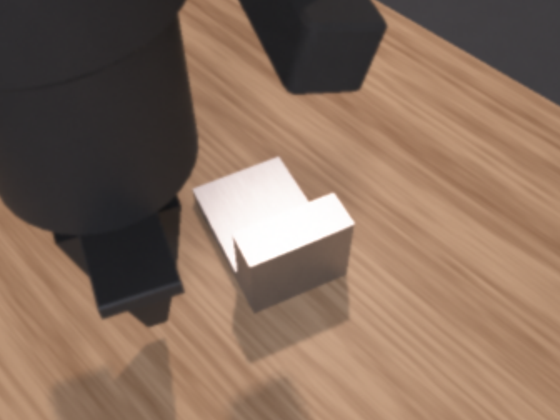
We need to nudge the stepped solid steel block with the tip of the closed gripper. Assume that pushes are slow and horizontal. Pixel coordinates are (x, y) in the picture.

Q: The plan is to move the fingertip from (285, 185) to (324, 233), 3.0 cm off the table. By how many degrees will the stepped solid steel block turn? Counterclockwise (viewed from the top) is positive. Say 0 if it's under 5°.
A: -13
